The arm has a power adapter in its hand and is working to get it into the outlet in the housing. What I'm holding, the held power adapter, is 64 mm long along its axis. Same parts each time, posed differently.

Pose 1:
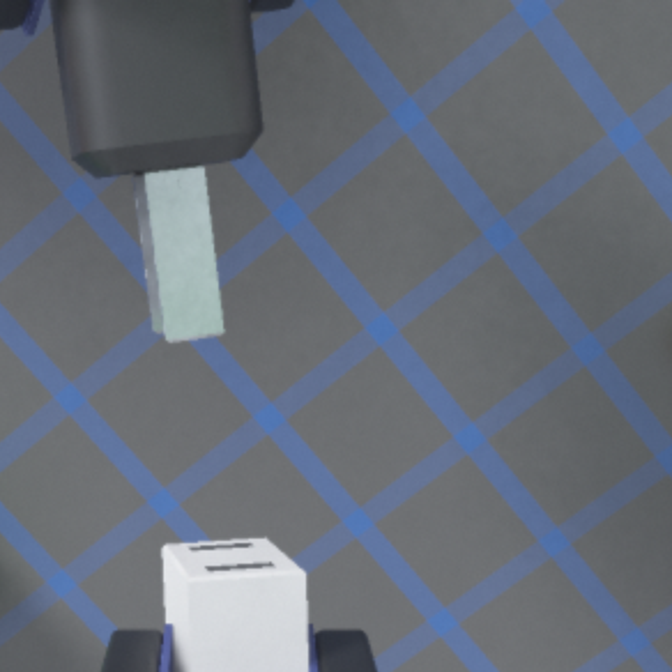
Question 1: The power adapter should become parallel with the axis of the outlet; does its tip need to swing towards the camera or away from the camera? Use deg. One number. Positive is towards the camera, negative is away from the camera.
3
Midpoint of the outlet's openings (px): (230, 556)
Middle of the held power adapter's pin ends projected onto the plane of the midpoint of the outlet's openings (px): (197, 561)

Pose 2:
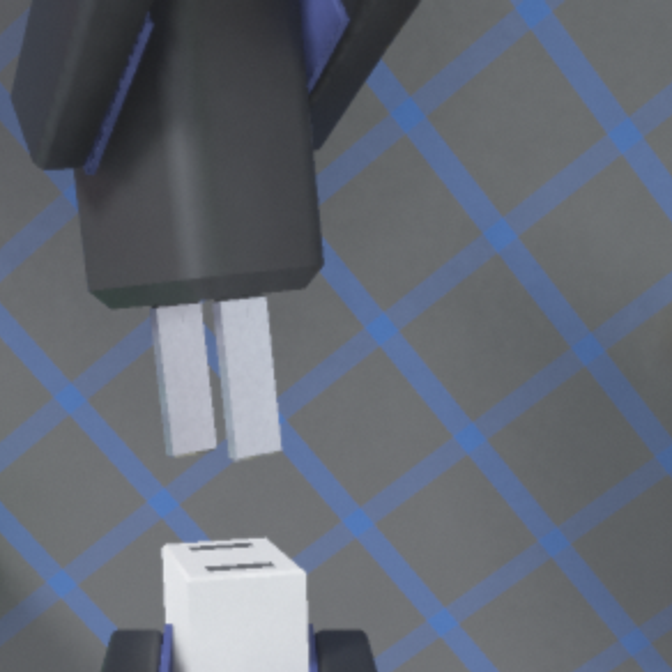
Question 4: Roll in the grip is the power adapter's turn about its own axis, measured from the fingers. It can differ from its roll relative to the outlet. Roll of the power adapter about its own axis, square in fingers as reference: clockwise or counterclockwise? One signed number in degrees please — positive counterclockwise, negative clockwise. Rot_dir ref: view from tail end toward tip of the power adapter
10
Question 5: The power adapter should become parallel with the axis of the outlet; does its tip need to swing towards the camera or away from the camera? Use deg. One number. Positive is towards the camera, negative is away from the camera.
-1
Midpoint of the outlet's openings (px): (230, 556)
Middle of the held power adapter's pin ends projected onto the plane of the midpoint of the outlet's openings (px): (226, 553)

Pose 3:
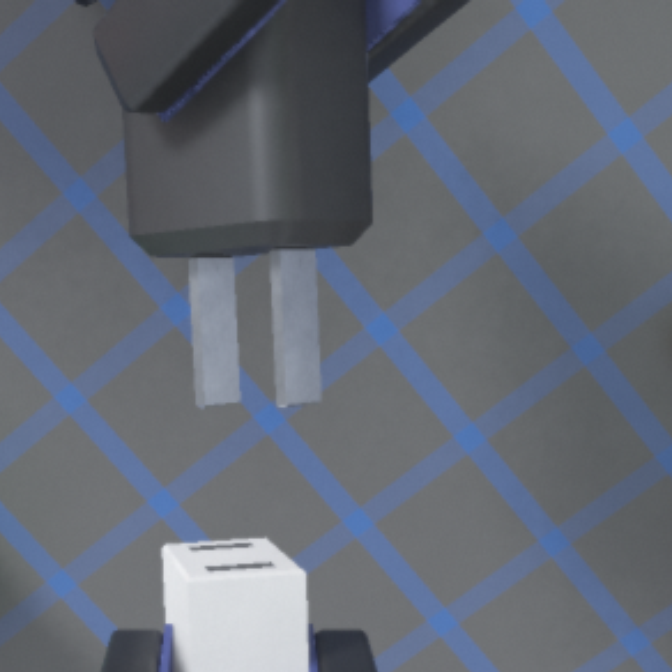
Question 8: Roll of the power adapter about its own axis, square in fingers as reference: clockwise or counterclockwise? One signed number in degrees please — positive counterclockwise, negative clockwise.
0
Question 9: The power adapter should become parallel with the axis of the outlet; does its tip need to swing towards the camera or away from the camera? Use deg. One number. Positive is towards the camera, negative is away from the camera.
-3
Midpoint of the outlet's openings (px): (230, 556)
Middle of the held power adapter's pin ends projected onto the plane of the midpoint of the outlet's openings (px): (262, 545)

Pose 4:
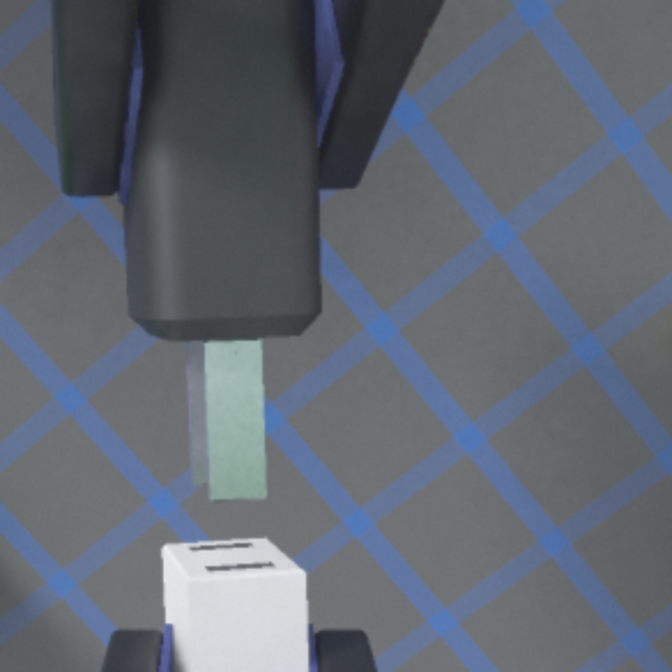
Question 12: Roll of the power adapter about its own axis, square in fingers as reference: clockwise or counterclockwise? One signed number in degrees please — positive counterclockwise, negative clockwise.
0
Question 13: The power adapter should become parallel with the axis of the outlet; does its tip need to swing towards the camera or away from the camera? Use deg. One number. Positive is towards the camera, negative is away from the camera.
0
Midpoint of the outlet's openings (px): (230, 556)
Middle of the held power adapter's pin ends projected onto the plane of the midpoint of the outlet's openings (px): (230, 556)

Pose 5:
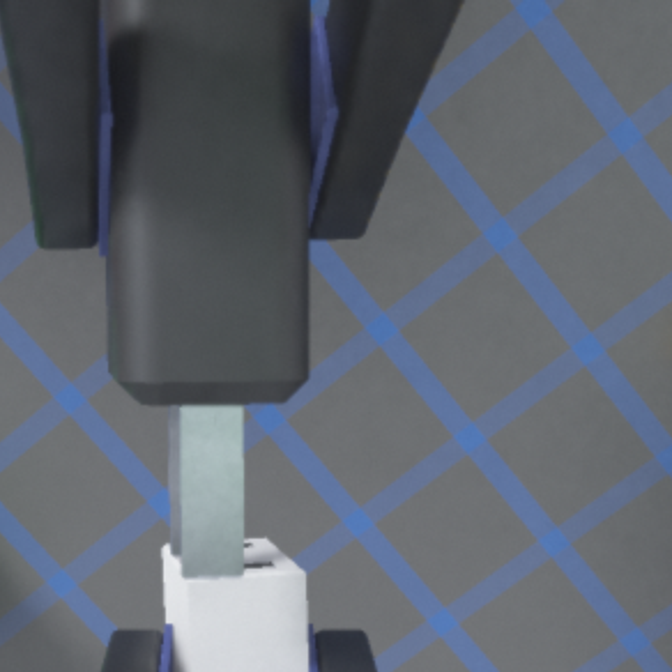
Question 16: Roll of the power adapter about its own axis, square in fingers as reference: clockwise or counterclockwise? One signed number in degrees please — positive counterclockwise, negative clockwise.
0
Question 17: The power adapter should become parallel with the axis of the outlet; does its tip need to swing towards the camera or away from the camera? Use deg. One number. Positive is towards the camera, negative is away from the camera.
-1
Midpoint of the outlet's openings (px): (230, 556)
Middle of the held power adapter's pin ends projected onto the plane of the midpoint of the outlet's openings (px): (206, 584)

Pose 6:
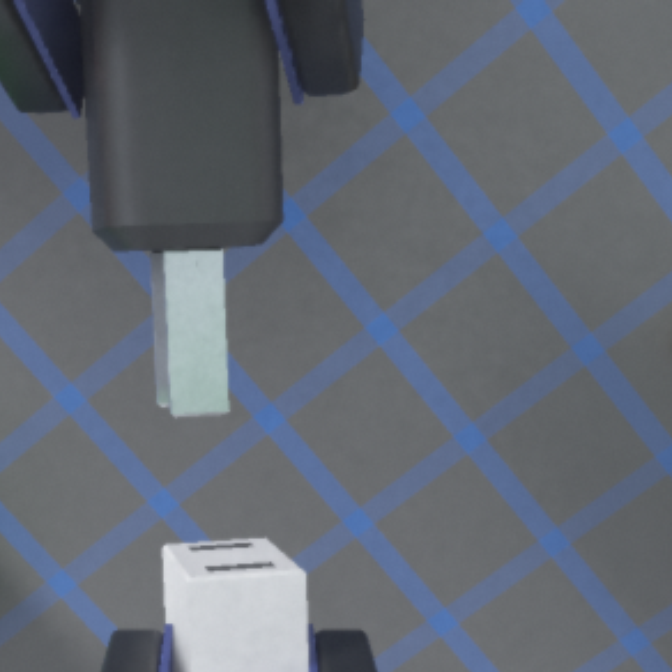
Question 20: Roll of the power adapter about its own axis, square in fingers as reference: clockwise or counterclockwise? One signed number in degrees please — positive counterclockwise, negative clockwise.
22
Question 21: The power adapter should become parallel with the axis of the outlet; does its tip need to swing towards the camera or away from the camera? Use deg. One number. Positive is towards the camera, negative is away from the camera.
0
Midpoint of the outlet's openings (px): (230, 556)
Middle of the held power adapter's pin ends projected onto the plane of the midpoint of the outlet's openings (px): (197, 558)
